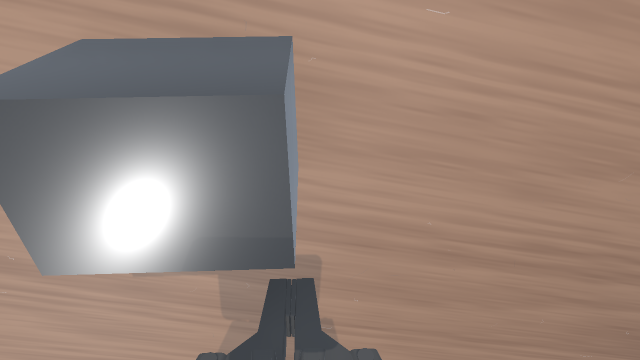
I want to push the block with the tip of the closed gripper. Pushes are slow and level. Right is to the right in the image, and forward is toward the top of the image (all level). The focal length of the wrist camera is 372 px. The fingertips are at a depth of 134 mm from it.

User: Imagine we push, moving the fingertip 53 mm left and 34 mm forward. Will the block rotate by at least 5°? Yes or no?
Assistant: Yes

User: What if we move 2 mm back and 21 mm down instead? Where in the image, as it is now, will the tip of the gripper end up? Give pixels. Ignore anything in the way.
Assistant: (294, 252)

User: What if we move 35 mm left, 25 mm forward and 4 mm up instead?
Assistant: (177, 248)

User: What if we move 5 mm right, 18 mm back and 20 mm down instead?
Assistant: (307, 280)

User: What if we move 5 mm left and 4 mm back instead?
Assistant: (279, 297)
